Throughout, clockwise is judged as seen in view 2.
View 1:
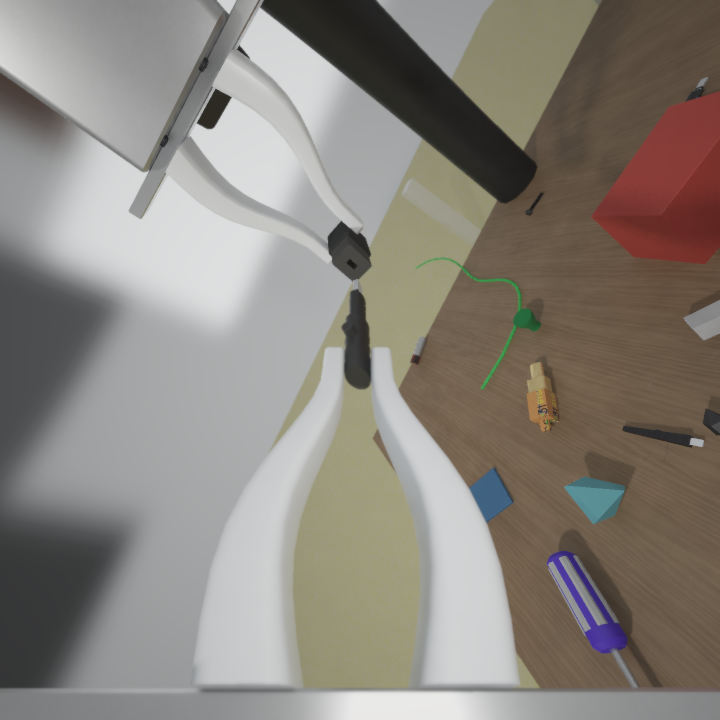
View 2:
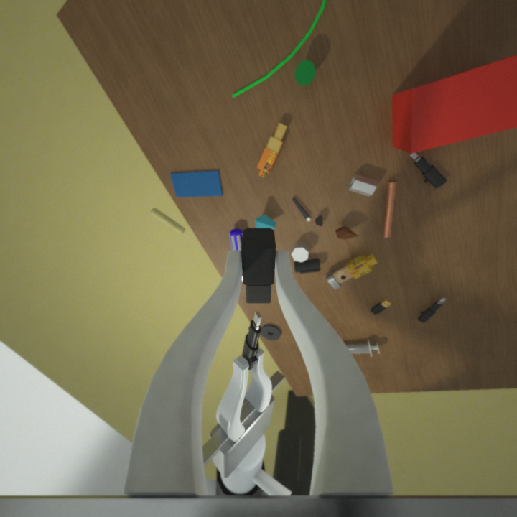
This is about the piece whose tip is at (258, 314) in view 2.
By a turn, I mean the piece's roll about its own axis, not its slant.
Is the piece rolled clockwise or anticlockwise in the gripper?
clockwise

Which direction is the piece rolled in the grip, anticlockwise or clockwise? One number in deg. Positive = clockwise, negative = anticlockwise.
+21.7
